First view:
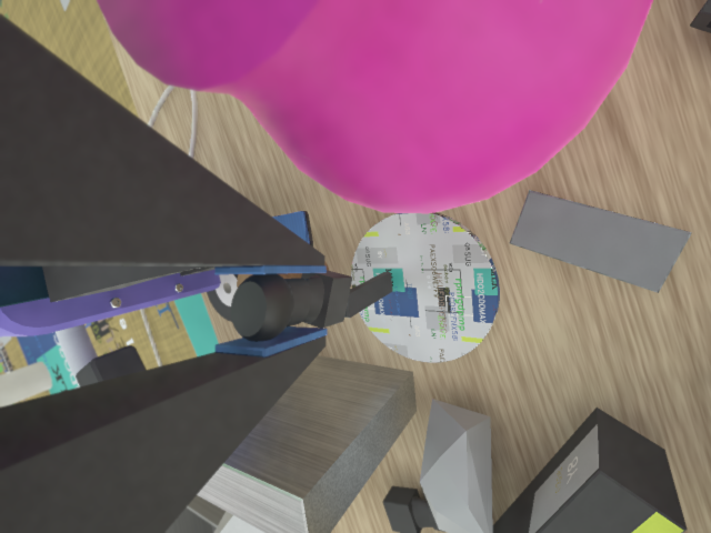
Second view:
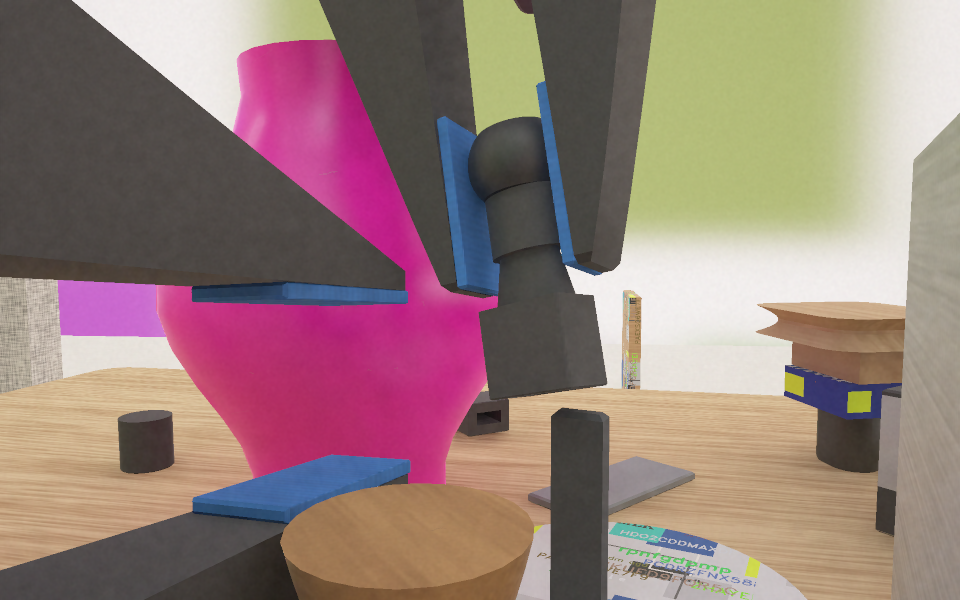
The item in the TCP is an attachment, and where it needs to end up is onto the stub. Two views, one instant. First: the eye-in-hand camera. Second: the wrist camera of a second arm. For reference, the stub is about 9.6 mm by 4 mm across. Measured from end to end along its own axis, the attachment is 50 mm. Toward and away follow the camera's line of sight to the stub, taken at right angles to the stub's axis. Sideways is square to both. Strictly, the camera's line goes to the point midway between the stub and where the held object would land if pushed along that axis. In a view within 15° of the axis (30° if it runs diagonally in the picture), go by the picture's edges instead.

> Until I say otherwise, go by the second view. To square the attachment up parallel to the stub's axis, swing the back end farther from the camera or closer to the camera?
closer
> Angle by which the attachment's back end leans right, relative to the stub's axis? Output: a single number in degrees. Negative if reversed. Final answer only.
-9
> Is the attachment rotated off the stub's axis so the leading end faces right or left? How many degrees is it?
right, 9°
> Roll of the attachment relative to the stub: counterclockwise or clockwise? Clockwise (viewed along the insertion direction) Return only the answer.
clockwise
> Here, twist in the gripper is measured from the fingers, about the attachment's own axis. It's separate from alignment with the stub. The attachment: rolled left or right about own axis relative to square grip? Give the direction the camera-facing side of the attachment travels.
left
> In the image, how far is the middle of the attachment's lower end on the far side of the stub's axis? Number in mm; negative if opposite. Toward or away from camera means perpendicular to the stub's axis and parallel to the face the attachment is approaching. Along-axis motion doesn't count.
0.6
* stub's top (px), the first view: (343, 307)
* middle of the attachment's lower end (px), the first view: (334, 295)
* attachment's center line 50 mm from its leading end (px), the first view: (248, 308)
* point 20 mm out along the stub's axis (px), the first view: (311, 324)
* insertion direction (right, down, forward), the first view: [0.52, -0.20, 0.83]
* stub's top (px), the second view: (580, 410)
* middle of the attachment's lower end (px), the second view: (548, 393)
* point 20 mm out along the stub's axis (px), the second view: (581, 299)
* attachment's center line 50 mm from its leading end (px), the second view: (511, 133)
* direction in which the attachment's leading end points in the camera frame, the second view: [0.13, 0.98, -0.16]
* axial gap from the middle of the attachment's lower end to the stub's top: 3.0 mm
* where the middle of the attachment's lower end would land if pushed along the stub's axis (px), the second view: (548, 409)
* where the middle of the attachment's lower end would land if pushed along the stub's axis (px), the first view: (338, 293)
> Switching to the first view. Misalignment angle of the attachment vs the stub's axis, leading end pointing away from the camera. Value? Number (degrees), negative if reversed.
14
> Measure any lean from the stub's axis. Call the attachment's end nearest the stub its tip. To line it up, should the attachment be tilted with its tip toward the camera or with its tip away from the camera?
Tilt it 14° with its tip toward the camera.
